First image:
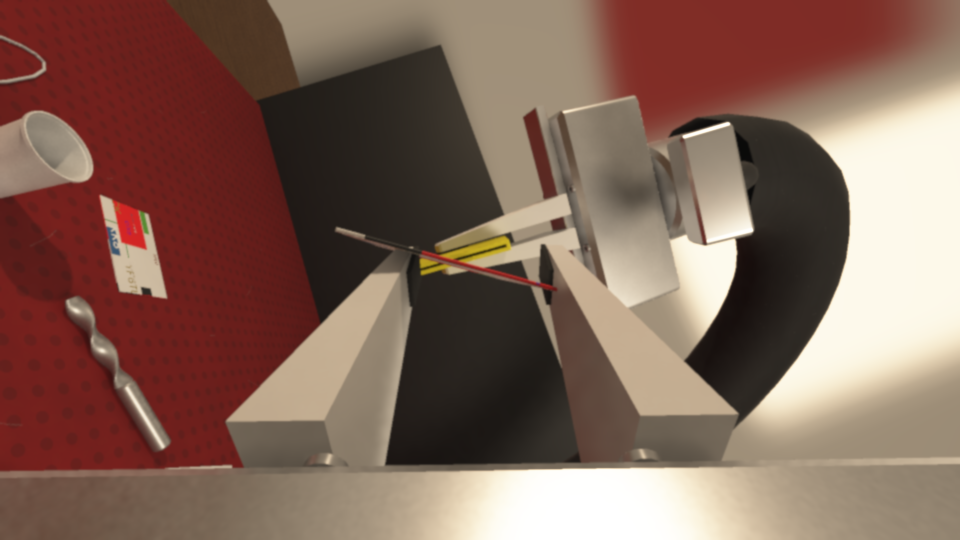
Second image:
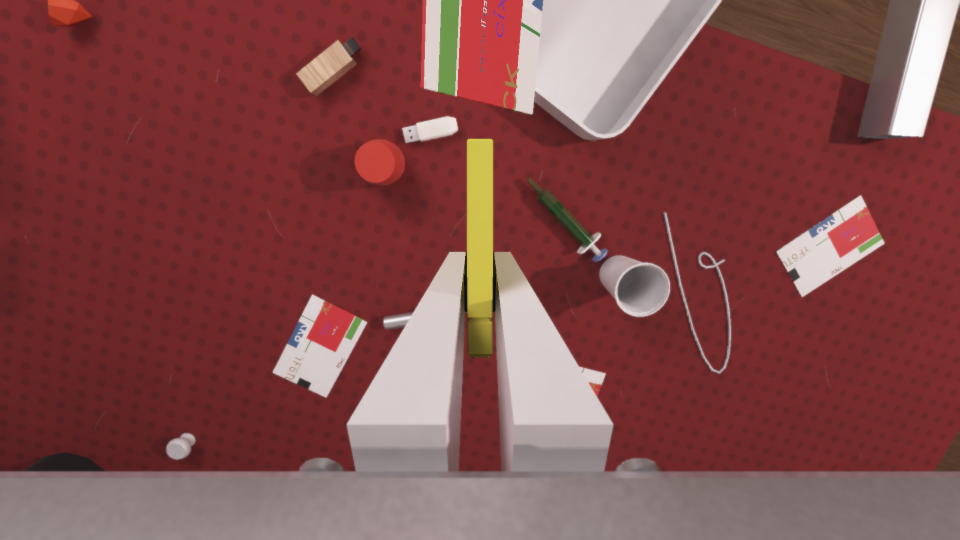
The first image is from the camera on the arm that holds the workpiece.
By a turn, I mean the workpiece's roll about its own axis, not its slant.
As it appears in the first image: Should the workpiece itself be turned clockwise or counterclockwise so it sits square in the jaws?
Counterclockwise
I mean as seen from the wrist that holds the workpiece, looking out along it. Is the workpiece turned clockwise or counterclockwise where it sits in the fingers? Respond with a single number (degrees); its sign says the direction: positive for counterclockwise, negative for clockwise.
-16.1
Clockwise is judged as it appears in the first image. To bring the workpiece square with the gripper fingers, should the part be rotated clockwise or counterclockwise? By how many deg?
Counterclockwise, 16.1°
